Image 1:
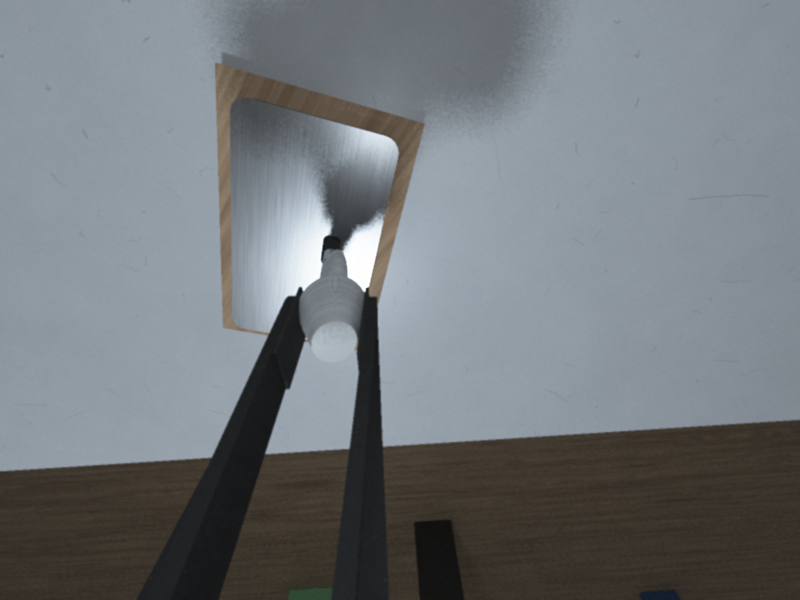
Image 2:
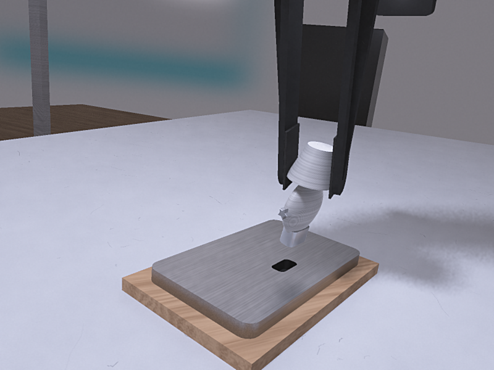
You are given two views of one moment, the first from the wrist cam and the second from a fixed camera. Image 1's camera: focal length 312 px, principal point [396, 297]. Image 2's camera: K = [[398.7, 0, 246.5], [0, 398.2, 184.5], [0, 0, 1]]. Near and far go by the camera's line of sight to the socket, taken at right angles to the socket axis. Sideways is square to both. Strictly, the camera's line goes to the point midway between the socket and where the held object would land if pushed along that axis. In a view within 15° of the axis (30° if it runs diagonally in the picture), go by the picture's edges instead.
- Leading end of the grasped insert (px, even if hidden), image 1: [331, 265]
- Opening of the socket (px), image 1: [330, 251]
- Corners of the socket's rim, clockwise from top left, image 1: [323, 233], [341, 237], [336, 267], [319, 264]
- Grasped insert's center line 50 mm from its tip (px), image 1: [333, 331]
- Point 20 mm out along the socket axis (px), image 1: [323, 267]
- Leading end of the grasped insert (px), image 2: [292, 241]
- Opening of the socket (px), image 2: [284, 265]
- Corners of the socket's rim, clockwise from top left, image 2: [269, 266], [286, 258], [298, 263], [282, 273]
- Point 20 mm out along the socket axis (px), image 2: [289, 233]
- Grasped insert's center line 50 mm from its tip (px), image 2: [318, 157]
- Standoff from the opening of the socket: 16.1 mm
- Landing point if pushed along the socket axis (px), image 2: [288, 267]
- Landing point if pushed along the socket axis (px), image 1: [335, 252]
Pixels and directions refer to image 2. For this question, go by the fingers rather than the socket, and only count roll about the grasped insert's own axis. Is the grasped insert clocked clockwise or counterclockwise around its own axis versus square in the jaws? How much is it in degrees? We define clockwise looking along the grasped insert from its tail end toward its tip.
Clockwise, 16°
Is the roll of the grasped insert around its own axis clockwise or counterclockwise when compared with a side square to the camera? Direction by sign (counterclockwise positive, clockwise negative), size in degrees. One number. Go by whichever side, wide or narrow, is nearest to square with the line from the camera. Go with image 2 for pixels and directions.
-28
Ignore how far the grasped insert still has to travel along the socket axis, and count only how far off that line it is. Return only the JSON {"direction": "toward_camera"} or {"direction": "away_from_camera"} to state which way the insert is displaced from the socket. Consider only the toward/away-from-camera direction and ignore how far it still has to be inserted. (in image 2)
{"direction": "toward_camera"}
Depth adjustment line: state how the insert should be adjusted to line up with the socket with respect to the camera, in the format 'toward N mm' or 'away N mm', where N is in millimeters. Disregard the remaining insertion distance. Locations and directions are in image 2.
away 1.2 mm
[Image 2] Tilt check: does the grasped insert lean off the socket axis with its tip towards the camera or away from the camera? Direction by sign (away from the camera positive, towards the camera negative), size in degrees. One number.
5
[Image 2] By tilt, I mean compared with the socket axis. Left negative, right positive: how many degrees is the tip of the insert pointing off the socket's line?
-8°
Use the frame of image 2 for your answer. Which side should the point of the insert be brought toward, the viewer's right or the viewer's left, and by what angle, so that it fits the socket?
The viewer's right, 8°
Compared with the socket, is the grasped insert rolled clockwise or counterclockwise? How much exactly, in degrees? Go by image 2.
Clockwise, 2°
